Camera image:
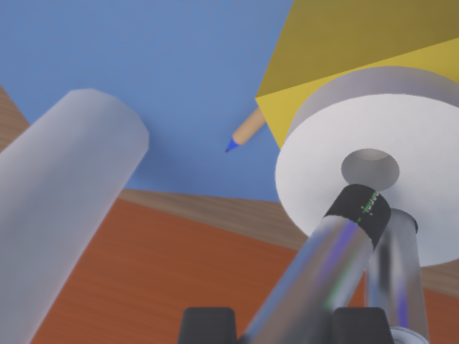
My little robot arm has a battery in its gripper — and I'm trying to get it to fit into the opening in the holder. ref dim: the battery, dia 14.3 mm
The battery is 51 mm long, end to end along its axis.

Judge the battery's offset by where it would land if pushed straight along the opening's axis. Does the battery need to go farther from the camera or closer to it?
Closer to the camera, by 5 mm.
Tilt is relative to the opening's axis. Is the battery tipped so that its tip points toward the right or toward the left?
Its tip points toward the right.
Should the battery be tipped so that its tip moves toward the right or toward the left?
Its tip should move toward the left.
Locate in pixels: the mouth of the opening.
(369, 171)
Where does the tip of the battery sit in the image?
(365, 204)
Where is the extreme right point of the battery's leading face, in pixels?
(391, 213)
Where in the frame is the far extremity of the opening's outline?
(369, 191)
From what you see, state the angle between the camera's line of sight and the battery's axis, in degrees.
47.4
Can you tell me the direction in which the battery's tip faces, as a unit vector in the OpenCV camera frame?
[0.58, -0.47, 0.67]
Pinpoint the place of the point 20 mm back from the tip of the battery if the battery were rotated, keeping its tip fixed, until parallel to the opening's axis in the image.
(363, 268)
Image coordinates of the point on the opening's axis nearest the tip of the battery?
(369, 190)
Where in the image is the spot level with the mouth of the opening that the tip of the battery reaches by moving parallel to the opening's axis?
(365, 185)
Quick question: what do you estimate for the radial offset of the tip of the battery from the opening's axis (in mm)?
5
